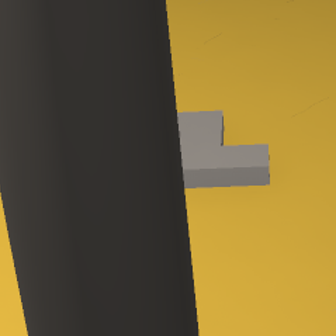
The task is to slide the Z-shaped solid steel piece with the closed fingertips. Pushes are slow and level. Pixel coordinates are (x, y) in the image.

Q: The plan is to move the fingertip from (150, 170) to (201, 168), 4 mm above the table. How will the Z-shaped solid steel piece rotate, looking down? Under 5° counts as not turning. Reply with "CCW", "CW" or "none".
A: CCW

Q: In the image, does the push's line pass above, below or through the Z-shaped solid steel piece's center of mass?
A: Below it

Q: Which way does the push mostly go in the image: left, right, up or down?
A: right
